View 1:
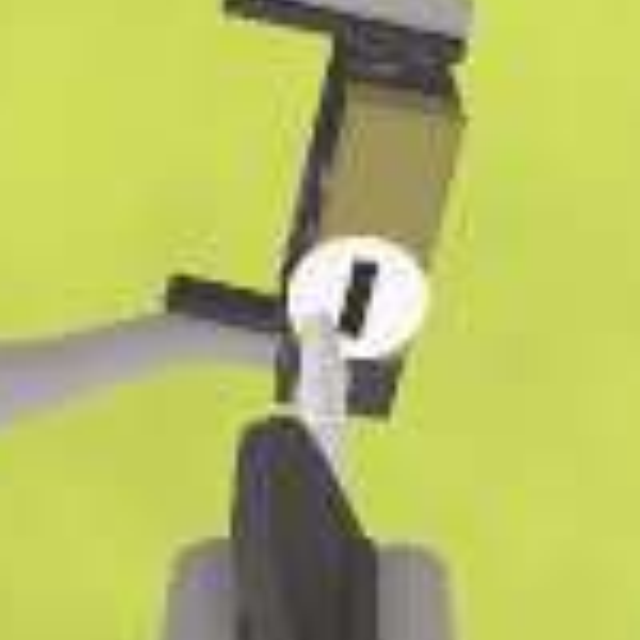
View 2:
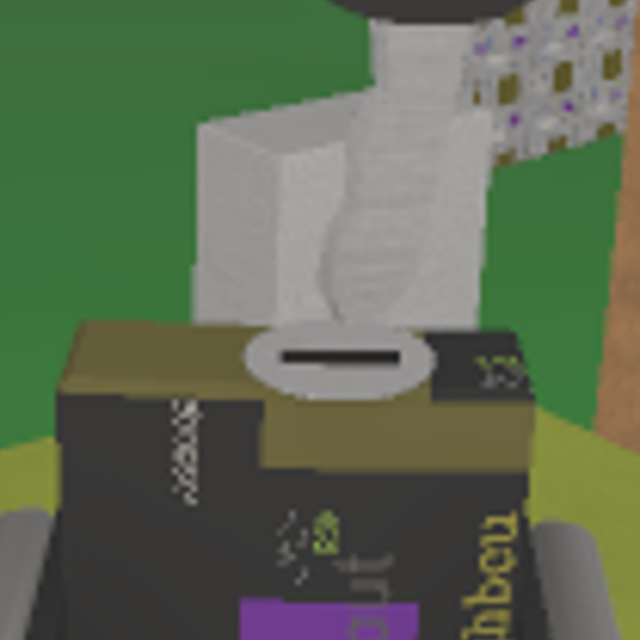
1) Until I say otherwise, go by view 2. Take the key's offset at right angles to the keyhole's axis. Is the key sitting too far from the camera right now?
No

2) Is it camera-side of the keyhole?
Yes.

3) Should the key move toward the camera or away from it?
away

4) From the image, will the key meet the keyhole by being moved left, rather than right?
Yes

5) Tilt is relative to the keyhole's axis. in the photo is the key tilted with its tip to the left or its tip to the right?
left

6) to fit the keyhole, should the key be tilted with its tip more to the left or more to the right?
right

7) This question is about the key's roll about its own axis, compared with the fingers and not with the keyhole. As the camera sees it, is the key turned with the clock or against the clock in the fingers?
against

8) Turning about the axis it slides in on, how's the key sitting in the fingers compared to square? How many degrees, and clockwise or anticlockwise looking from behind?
23 degrees anticlockwise

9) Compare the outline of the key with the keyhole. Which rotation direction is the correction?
Clockwise

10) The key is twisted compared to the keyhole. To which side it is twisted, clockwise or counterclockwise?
Counterclockwise
